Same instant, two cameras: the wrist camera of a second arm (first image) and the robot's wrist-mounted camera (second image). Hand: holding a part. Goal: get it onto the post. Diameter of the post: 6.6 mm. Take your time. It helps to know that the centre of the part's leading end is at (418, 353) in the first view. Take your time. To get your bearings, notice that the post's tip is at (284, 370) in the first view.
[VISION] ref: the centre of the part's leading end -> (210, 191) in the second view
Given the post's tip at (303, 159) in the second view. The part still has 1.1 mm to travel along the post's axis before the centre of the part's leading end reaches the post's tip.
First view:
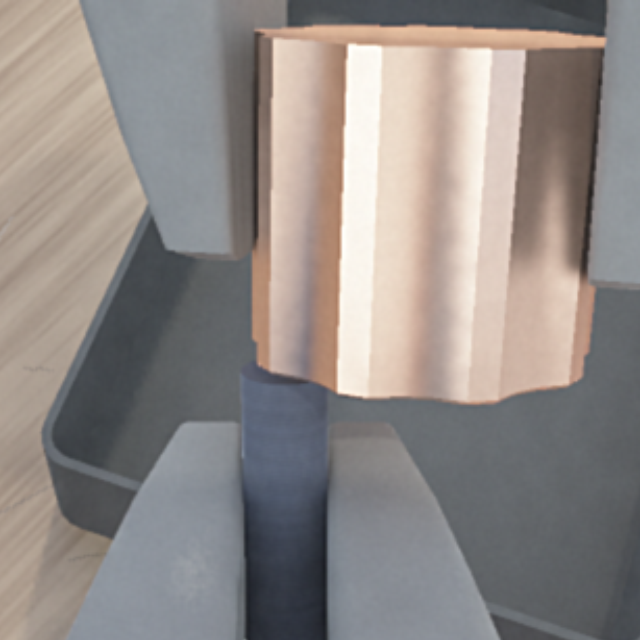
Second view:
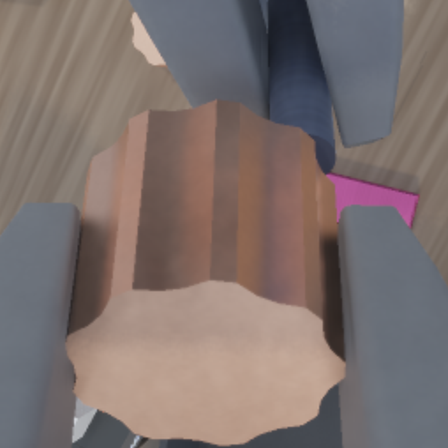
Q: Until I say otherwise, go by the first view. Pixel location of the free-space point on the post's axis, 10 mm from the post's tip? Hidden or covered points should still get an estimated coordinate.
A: (284, 237)
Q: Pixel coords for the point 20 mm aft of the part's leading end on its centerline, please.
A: (433, 74)
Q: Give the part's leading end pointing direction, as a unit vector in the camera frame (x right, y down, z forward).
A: [-0.02, 0.93, 0.38]
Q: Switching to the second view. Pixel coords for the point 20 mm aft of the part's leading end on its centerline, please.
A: (204, 348)
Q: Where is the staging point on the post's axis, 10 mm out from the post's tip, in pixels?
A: (307, 229)
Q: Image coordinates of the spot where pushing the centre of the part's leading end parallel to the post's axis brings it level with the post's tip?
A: (211, 184)
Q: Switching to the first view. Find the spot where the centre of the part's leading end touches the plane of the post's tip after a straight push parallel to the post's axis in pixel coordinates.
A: (417, 367)
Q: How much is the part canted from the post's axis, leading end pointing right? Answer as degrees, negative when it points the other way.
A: -1
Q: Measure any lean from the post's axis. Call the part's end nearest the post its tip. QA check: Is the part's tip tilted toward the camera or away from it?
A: The tip is tilted 2° toward the camera.
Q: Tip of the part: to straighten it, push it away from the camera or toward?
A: Away
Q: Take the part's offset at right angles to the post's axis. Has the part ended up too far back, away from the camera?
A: Yes
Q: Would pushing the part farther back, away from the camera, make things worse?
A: Yes
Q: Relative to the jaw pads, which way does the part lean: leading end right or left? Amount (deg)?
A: left, 1°
